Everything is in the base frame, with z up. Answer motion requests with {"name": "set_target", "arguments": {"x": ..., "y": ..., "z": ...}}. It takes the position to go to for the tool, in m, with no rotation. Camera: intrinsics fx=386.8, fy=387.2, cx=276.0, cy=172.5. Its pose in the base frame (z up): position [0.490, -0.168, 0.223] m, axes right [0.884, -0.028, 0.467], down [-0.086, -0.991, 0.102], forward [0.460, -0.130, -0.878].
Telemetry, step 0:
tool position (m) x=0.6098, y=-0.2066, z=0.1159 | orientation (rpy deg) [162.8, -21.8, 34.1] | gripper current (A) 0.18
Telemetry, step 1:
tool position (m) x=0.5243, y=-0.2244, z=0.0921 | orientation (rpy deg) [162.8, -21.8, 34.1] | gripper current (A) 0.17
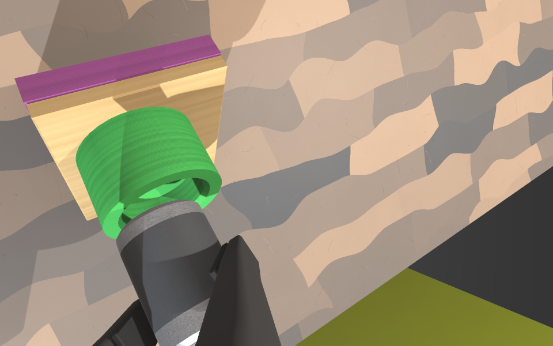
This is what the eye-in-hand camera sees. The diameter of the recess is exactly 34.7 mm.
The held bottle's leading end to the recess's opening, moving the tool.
{"name": "set_target", "arguments": {"x": 0.5310, "y": -0.2227, "z": 0.0762}}
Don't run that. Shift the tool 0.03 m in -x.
{"name": "set_target", "arguments": {"x": 0.4943, "y": -0.2244, "z": 0.0921}}
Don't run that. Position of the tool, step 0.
x=0.6098, y=-0.2066, z=0.1159
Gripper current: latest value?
0.17 A
